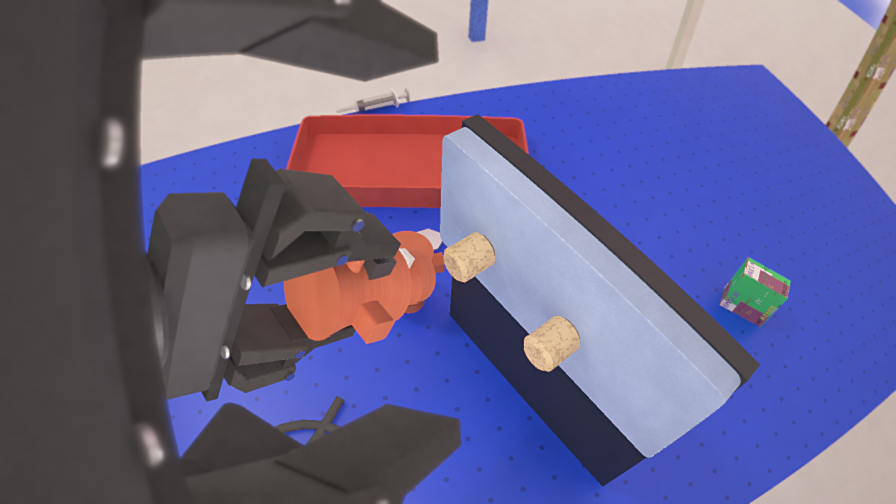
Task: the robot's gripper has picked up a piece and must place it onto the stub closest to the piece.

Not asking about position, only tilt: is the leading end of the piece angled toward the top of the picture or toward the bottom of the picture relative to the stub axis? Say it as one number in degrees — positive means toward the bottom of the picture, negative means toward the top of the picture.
14

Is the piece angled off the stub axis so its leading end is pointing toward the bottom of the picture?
Yes

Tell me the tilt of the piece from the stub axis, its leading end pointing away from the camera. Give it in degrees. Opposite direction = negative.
31

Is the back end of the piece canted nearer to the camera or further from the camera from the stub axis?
Nearer
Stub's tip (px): (452, 267)
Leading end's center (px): (415, 275)
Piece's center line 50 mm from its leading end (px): (334, 289)
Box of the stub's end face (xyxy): [443, 253, 462, 280]
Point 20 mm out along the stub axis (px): (419, 287)
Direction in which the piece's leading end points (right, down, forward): [0.62, -0.08, 0.78]
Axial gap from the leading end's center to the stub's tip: 18.7 mm
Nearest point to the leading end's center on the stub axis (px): (421, 285)
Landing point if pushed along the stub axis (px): (446, 256)
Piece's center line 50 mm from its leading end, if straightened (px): (326, 328)
